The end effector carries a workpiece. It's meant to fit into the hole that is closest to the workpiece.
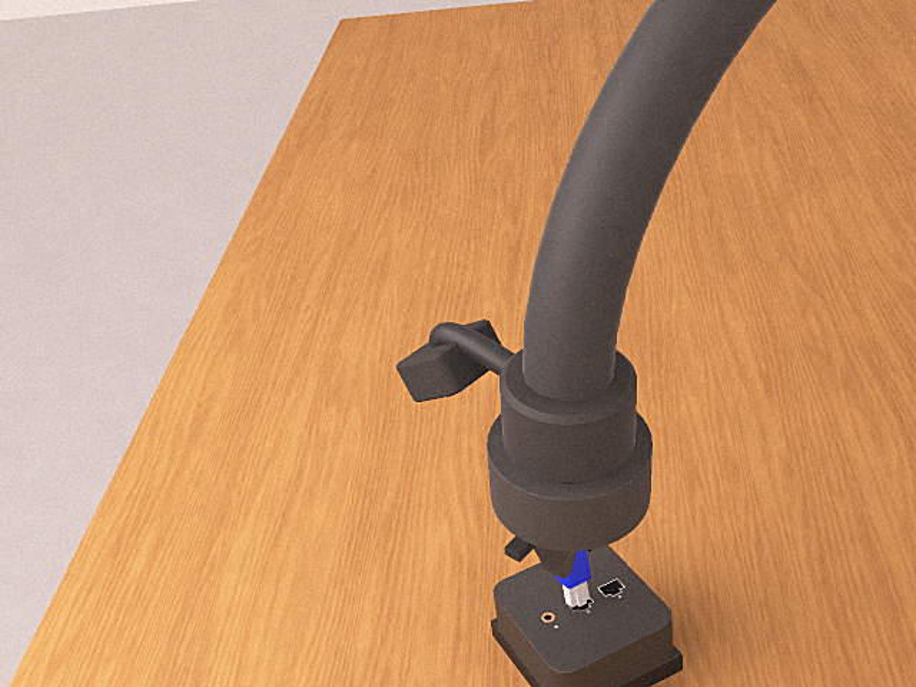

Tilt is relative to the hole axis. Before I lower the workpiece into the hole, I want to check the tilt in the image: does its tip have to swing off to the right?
No
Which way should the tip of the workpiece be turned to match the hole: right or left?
Left
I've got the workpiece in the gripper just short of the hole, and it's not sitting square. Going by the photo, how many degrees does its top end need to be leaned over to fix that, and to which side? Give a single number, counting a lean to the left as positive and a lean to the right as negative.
-4°
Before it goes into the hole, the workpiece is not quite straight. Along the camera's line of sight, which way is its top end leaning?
Away from the camera
